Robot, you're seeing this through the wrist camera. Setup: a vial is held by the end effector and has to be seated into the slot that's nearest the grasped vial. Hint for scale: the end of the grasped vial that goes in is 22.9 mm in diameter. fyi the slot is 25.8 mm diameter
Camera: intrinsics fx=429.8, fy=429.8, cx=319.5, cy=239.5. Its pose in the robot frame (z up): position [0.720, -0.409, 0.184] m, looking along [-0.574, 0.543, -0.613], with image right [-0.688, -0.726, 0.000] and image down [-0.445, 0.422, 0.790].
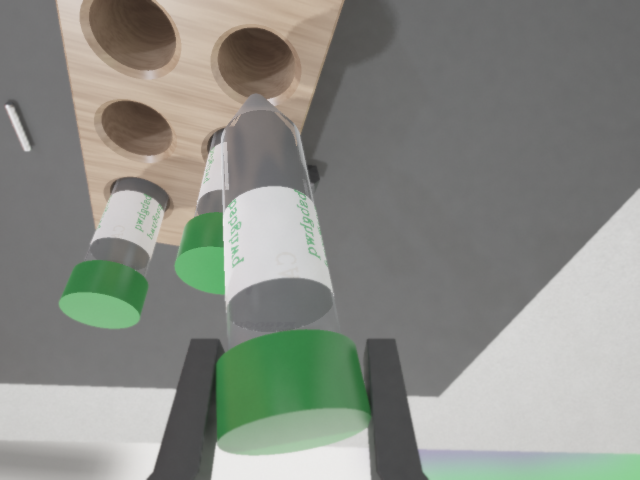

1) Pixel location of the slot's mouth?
(256, 69)
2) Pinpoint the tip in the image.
(256, 101)
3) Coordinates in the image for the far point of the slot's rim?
(251, 102)
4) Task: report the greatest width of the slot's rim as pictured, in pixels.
81 px
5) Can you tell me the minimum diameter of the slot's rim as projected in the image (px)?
70 px
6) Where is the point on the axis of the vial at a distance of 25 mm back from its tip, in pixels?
(262, 153)
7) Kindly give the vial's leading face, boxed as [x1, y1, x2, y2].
[247, 93, 265, 109]
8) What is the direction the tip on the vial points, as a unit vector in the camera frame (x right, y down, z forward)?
[-0.16, -0.78, 0.60]
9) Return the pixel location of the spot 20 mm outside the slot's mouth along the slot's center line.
(250, 105)
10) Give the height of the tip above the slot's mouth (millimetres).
13.3 mm
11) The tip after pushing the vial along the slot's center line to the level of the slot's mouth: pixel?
(259, 78)
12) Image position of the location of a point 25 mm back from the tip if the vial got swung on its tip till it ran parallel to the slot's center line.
(248, 154)
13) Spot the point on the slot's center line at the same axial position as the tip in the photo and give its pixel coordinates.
(252, 92)
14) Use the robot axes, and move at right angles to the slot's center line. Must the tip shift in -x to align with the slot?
no
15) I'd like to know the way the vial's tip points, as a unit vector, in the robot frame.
[0.11, 0.11, -0.99]
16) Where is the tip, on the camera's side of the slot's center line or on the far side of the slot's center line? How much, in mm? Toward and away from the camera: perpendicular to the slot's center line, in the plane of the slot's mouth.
far side, 2.8 mm
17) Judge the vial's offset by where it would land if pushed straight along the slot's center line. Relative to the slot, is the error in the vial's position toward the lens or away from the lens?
Away from the lens
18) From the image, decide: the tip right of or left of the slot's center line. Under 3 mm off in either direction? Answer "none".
none
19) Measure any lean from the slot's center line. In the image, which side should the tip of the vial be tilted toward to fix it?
Right
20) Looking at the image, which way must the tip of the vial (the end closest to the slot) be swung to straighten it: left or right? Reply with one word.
right
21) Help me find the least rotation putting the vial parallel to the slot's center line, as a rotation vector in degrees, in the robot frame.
[-6, 7, 0]
